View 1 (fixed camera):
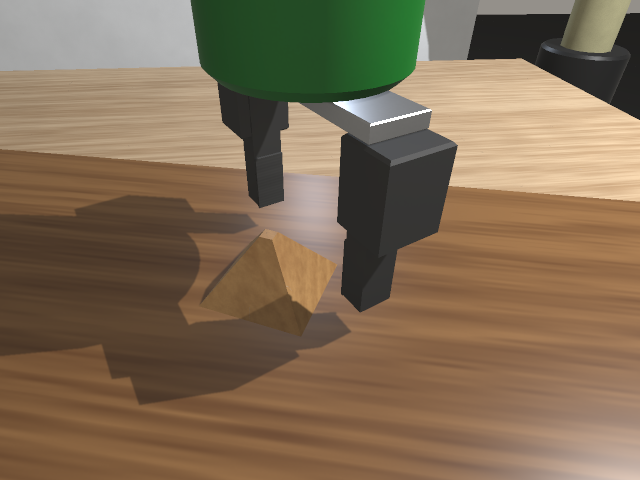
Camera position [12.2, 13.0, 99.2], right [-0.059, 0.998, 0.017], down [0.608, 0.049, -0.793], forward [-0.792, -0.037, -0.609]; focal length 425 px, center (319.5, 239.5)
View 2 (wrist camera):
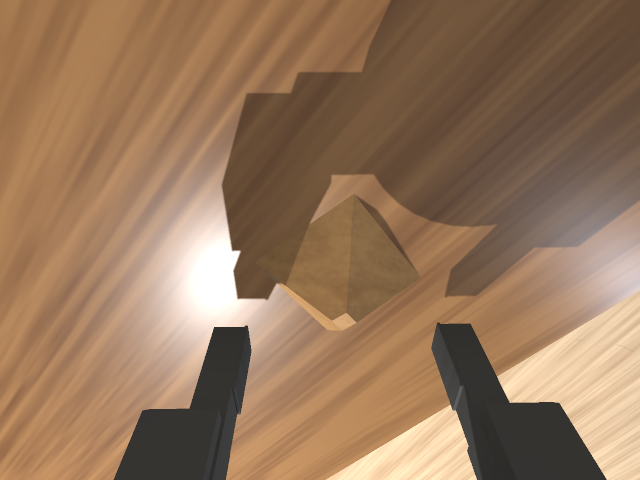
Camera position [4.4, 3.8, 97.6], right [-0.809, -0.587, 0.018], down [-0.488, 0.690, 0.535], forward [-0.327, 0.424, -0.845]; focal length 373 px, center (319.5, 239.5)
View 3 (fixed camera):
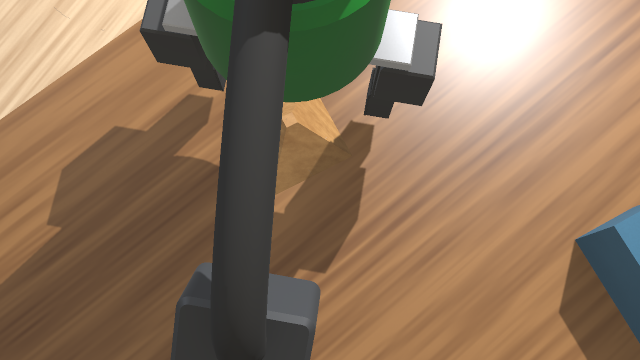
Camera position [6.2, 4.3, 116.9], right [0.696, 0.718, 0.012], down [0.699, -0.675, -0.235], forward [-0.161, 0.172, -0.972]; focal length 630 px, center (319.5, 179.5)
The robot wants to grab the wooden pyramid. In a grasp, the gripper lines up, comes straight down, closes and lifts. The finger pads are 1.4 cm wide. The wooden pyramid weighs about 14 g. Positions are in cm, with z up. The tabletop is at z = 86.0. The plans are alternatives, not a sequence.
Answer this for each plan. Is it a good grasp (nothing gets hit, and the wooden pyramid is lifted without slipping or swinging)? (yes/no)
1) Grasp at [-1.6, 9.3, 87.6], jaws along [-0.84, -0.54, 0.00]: no
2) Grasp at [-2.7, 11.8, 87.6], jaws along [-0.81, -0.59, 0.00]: no
